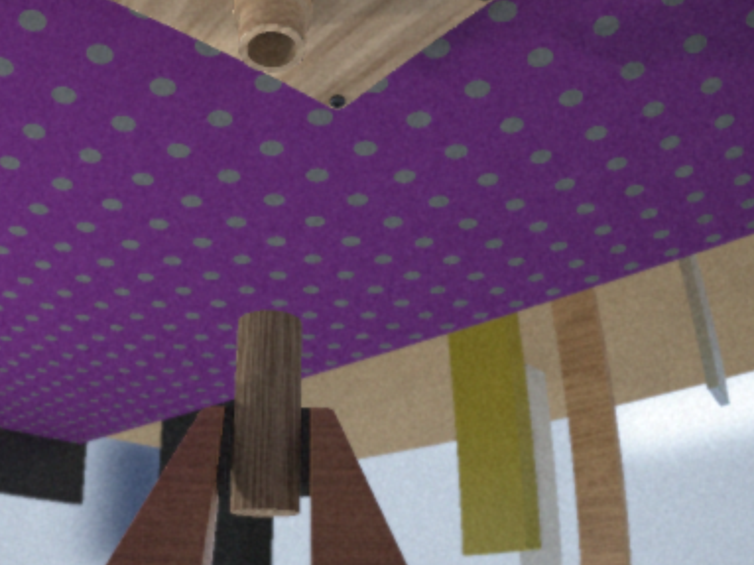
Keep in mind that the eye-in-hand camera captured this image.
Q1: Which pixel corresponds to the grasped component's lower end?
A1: (269, 323)
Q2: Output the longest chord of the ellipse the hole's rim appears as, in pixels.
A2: 50
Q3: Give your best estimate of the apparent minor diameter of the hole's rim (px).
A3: 36
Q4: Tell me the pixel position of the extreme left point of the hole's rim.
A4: (246, 49)
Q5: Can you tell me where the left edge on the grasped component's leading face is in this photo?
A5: (238, 322)
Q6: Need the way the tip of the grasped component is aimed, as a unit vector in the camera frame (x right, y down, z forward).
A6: [0.01, -0.93, 0.37]
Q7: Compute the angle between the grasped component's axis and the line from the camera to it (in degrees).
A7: 66
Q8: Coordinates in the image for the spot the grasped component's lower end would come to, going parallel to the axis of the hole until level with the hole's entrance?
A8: (273, 52)
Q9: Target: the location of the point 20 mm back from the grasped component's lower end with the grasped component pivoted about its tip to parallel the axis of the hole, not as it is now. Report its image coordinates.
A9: (269, 412)
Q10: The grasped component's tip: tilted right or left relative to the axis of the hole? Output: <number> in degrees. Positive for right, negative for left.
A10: 1
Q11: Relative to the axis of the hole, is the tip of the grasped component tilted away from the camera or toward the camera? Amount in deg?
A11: 1 degree away
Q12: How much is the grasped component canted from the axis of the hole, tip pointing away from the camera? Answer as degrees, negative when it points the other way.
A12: 1
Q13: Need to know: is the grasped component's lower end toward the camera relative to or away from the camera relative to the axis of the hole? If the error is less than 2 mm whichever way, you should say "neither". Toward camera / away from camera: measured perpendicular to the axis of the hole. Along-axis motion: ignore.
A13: neither
